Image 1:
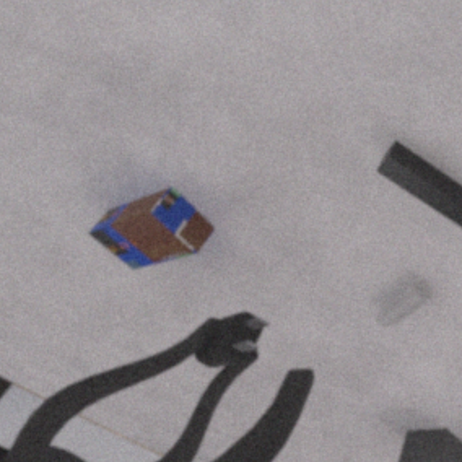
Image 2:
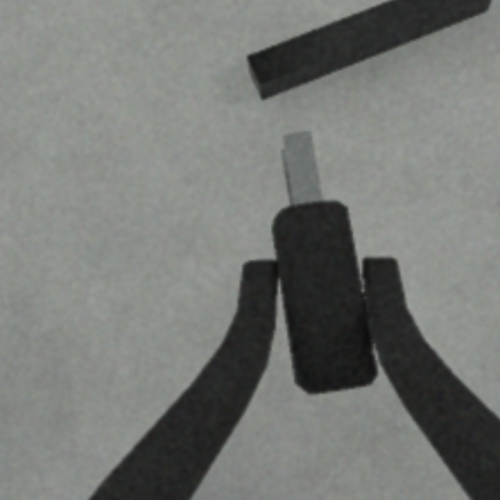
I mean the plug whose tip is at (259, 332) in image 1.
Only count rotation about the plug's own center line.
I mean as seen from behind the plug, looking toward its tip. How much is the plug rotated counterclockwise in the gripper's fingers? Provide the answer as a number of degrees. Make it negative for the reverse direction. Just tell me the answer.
-5
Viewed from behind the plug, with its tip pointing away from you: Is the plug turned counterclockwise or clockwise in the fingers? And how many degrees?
Clockwise, 5 degrees
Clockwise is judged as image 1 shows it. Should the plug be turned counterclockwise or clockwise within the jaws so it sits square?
Clockwise
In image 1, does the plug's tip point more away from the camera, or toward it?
Toward
